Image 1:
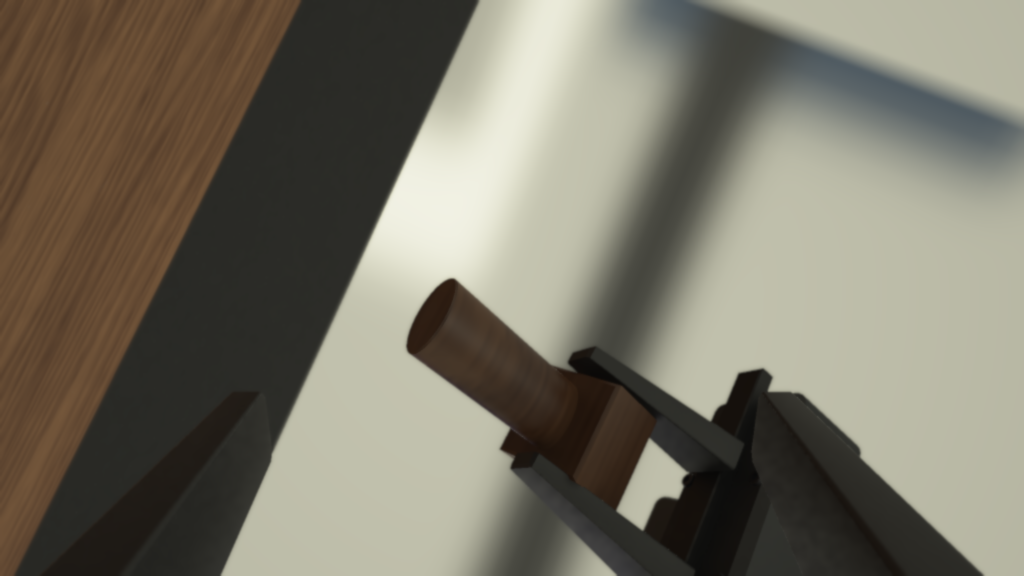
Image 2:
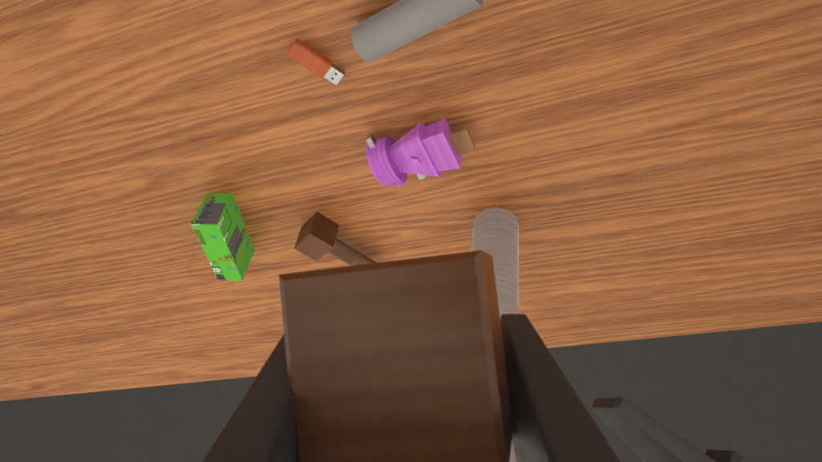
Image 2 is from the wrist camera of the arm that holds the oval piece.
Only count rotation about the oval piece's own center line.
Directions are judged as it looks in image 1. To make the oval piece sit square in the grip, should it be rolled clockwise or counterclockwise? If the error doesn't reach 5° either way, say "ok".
counterclockwise
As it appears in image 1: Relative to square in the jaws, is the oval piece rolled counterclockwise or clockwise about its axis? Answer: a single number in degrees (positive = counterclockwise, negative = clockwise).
-6
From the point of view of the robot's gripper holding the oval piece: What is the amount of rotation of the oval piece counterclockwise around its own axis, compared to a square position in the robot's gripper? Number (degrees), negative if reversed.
6
